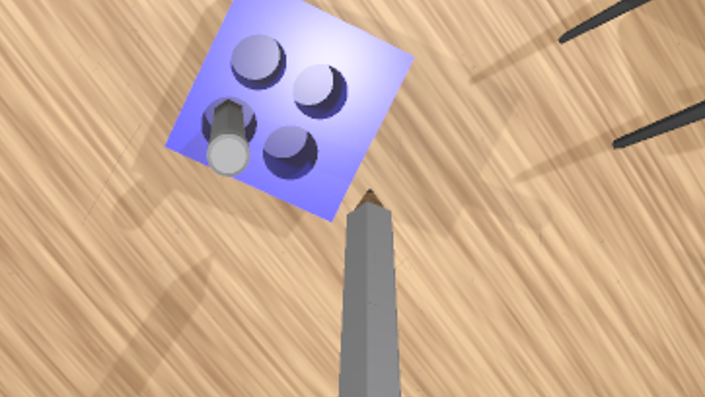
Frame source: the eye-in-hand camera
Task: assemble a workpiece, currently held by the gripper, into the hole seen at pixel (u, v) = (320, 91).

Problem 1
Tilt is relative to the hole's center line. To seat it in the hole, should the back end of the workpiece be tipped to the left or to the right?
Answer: right

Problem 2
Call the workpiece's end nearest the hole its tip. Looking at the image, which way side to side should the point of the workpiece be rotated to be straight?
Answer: Left

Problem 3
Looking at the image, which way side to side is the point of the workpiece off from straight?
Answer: Right

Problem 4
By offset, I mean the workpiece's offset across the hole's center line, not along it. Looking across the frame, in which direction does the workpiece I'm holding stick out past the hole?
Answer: To the right.

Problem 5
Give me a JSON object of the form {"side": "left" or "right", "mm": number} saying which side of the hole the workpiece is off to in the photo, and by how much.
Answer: {"side": "right", "mm": 3.3}

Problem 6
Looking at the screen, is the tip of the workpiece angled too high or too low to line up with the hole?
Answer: Too high

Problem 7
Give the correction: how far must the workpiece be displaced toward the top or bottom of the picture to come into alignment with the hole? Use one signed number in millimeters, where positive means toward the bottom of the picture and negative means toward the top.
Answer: -15.2 mm

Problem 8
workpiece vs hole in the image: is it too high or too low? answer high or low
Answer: low
